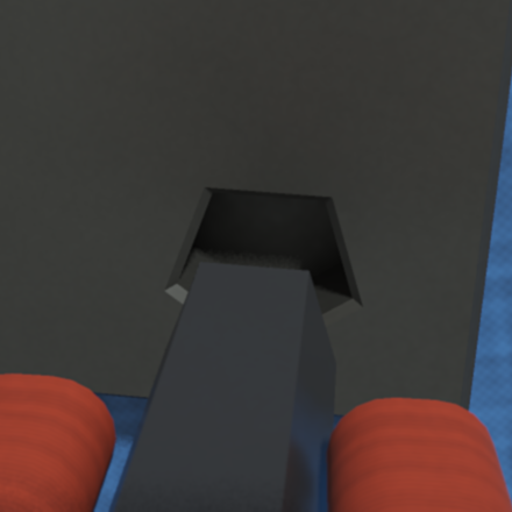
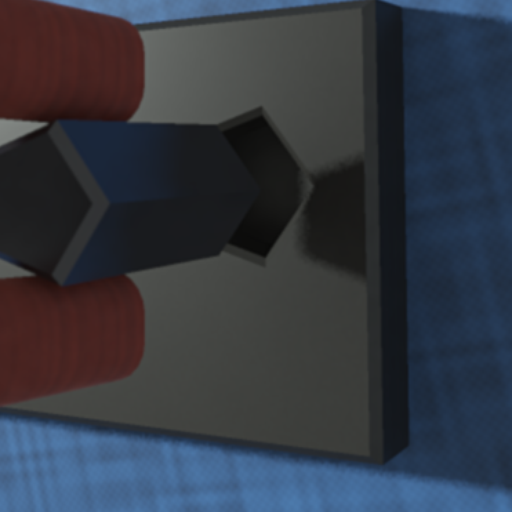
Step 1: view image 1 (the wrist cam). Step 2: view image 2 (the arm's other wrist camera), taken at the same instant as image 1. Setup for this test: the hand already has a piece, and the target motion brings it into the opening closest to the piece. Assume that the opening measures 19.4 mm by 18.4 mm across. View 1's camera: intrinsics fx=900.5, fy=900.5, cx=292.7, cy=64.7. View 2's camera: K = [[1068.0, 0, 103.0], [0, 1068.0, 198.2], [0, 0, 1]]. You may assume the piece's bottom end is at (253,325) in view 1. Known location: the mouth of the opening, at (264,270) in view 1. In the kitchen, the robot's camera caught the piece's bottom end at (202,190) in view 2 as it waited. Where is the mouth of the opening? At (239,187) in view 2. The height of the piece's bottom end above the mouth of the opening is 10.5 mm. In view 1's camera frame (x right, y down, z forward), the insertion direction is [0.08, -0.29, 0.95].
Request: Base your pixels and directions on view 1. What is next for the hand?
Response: It's lined up and straight, so push it straight in.

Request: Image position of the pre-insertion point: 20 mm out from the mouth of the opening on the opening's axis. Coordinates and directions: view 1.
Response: (239,389)

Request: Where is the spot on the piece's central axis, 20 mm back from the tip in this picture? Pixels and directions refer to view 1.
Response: (221,477)

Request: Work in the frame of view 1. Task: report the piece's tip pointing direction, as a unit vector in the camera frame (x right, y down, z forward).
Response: [0.08, -0.30, 0.95]

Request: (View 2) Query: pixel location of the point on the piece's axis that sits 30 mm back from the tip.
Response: (66,201)

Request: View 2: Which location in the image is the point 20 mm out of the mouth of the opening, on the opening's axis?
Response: (165,193)

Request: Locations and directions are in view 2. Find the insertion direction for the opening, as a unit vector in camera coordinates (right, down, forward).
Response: [0.55, -0.05, 0.83]

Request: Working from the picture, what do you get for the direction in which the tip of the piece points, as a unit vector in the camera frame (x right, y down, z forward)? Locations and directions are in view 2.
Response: [0.55, -0.04, 0.83]

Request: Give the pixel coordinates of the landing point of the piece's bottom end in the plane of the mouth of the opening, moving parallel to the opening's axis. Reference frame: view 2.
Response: (239,187)

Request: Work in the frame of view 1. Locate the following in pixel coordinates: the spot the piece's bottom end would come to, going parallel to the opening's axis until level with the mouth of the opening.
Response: (264,269)
